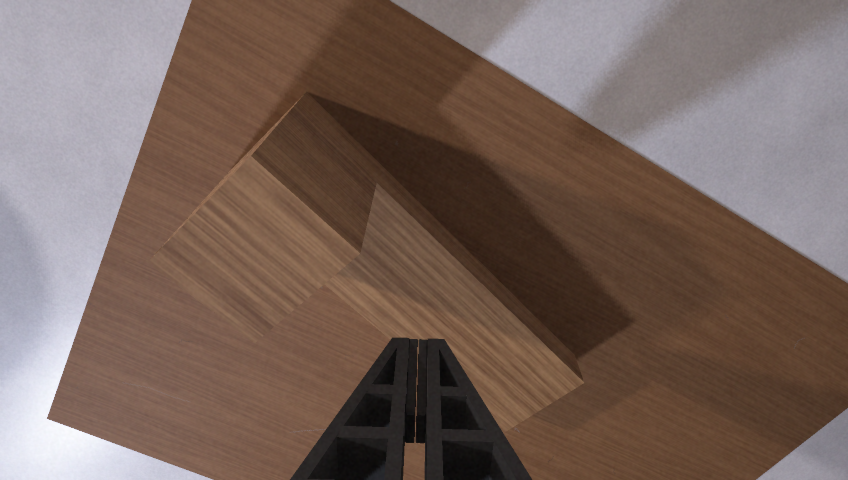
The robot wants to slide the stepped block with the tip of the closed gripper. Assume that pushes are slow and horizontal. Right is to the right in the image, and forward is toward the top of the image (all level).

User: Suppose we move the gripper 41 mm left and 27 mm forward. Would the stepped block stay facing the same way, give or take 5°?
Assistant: Yes.

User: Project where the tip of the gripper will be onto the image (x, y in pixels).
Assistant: [255, 265]

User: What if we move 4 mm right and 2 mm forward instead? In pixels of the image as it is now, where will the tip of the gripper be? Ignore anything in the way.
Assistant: [430, 346]

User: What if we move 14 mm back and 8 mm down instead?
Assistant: [418, 372]
